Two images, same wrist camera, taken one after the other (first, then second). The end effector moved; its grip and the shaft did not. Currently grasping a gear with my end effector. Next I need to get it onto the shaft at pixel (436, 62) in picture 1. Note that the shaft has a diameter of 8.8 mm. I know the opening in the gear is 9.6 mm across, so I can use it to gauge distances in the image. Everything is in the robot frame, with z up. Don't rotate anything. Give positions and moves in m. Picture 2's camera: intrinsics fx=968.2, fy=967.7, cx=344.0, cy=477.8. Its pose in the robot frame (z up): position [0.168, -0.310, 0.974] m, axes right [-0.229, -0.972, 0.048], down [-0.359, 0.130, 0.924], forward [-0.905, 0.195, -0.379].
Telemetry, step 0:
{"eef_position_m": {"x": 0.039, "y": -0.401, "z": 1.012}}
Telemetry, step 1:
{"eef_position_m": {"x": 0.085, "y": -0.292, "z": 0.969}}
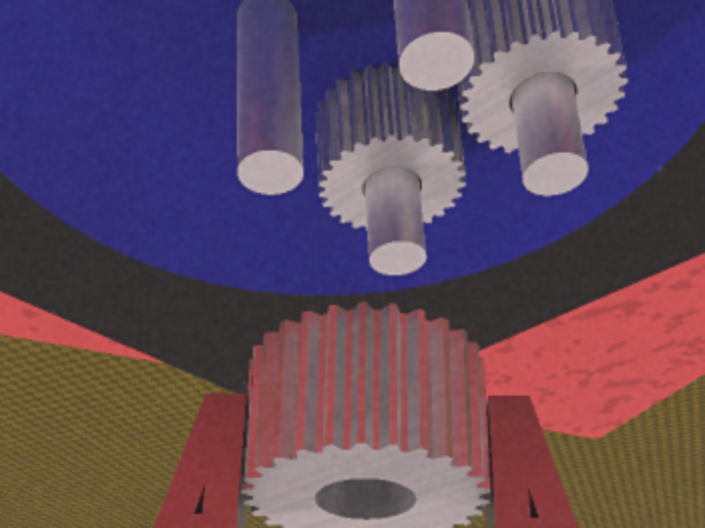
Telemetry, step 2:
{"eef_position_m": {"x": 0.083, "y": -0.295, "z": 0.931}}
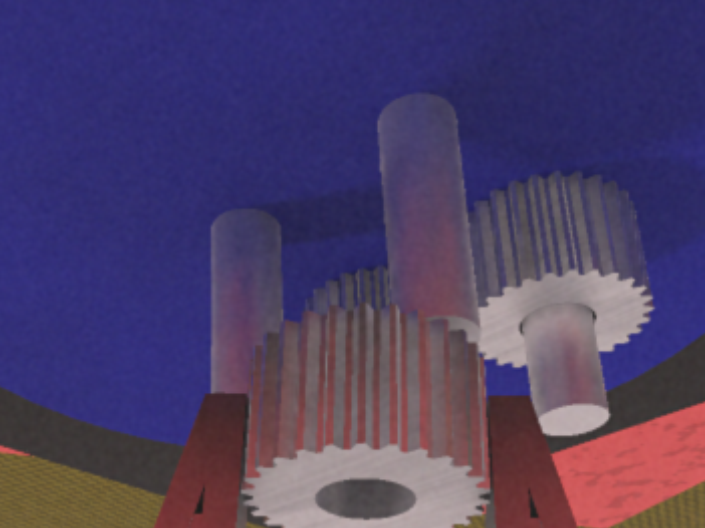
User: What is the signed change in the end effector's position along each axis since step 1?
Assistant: {"x": -0.002, "y": -0.003, "z": -0.038}

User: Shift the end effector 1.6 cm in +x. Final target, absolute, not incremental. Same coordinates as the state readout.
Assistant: {"x": 0.099, "y": -0.295, "z": 0.931}
